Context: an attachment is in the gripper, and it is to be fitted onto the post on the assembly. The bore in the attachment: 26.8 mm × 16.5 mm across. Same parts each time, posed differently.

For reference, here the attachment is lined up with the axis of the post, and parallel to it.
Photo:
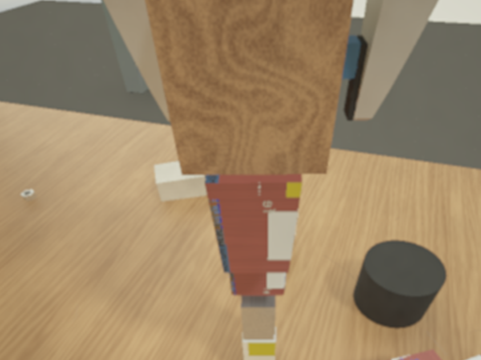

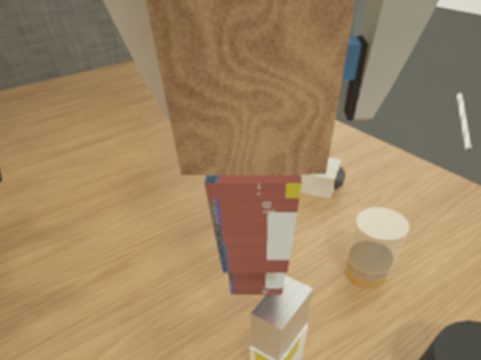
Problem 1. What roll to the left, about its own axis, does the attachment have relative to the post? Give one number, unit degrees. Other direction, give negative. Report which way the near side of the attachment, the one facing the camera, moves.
-33
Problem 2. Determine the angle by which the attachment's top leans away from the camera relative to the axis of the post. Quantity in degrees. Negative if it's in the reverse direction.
0
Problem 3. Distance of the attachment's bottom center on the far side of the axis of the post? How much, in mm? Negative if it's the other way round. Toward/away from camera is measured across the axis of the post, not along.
11.6
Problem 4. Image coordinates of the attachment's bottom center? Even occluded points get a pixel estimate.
x=256, y=266
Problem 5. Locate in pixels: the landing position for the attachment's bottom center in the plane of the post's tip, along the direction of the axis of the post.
x=257, y=278
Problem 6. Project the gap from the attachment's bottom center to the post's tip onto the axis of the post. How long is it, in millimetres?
7.3 mm

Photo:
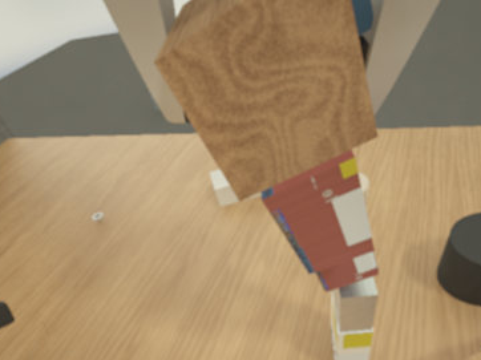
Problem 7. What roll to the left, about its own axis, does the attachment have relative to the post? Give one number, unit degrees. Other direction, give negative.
-4
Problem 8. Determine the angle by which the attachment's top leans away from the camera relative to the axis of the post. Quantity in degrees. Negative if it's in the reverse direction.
-4
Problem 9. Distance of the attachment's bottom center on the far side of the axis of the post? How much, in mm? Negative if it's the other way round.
-1.7
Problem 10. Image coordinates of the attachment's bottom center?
x=343, y=255
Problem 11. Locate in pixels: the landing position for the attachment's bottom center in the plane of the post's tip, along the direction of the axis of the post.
x=342, y=276
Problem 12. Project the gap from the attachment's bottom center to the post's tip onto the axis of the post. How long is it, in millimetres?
12.0 mm

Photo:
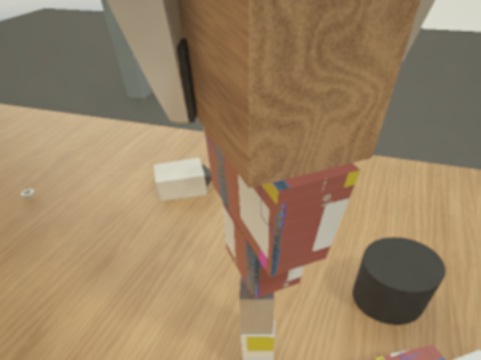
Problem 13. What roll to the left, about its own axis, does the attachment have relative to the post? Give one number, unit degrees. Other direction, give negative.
-25
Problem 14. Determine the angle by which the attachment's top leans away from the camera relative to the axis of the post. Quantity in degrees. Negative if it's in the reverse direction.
-2
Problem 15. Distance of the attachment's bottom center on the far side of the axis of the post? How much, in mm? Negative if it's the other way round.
-0.7
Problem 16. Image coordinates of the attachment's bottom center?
x=261, y=264
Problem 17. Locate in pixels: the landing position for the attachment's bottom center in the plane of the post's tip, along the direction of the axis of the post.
x=261, y=279
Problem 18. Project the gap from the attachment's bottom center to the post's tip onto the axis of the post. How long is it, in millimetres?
8.6 mm

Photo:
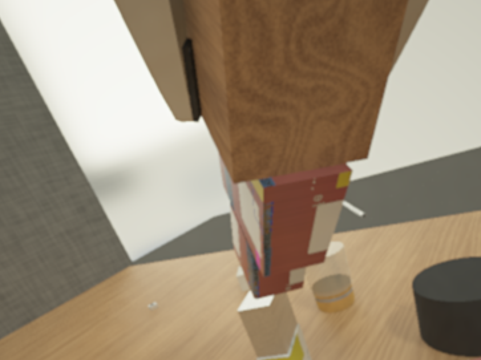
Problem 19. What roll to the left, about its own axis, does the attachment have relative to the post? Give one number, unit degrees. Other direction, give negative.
-29
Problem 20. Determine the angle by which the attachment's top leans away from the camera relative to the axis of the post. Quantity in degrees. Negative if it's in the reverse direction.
-29
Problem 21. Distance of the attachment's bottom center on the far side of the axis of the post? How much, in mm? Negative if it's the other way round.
-6.1
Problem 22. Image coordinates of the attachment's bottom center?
x=267, y=267
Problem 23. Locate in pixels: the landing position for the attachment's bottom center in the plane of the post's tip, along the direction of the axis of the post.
x=276, y=293
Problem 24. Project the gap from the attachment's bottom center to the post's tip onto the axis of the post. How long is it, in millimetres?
12.6 mm

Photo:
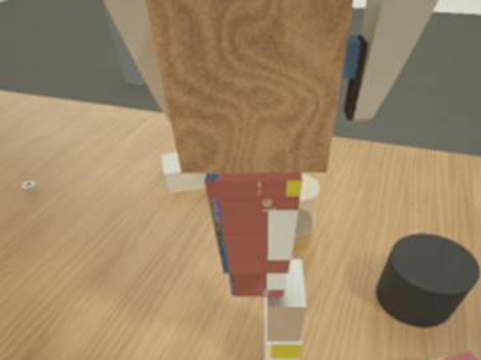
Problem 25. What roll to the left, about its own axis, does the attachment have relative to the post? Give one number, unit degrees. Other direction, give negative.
0
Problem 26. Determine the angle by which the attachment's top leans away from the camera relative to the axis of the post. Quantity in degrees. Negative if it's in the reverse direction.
2
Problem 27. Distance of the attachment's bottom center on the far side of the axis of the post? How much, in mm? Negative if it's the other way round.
6.3
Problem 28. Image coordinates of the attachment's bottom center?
x=258, y=268
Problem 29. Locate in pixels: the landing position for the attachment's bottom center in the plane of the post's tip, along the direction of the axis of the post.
x=258, y=269
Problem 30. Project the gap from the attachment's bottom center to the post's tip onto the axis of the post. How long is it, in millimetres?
0.6 mm

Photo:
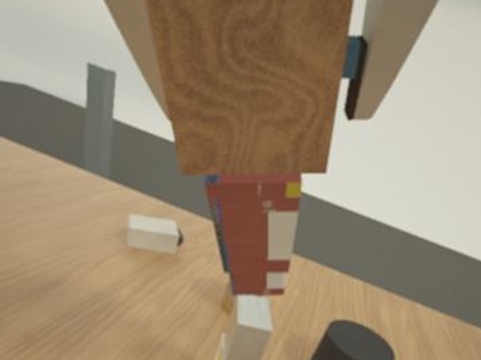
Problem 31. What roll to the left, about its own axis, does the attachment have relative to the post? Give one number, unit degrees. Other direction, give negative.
1
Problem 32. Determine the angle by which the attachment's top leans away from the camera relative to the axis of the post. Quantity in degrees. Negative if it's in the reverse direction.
-23
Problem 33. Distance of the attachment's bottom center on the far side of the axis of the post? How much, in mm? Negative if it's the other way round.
1.9
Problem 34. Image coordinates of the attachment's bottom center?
x=258, y=267
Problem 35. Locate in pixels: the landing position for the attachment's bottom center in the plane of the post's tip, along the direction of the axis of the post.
x=245, y=304
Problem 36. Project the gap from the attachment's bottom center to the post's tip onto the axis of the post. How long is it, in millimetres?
19.1 mm

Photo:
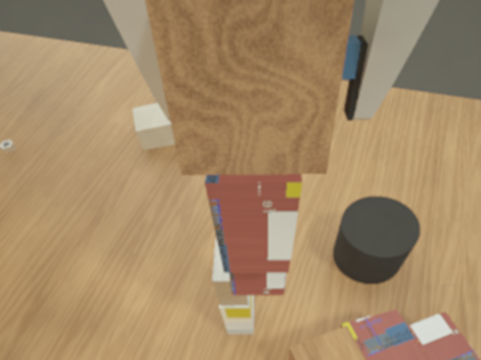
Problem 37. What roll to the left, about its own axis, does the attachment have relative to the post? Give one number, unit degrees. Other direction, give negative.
0
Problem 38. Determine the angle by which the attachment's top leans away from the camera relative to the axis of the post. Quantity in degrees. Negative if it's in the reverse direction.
12
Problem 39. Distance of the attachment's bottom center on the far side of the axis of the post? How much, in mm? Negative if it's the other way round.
-15.8
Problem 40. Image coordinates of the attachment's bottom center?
x=258, y=267
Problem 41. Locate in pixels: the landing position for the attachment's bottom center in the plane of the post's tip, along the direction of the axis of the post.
x=259, y=283
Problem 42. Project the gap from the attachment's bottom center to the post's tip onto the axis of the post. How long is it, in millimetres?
13.0 mm
